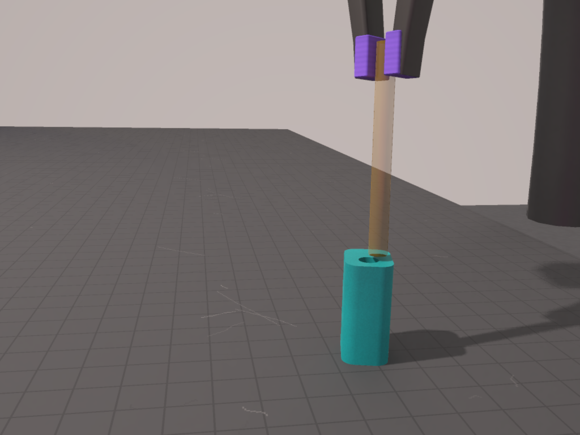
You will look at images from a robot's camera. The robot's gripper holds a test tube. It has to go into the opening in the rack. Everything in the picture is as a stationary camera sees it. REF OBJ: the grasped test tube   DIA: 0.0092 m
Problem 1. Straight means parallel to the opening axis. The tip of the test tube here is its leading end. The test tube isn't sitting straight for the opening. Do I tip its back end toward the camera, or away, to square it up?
Toward

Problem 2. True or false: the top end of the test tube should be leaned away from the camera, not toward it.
False

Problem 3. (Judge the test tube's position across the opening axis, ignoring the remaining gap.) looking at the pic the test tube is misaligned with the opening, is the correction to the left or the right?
to the left

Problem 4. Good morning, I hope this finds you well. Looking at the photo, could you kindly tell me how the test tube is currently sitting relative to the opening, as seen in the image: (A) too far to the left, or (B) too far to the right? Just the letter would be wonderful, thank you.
B

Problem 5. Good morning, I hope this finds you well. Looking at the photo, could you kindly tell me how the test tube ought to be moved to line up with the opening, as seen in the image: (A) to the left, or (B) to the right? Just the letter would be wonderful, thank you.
A
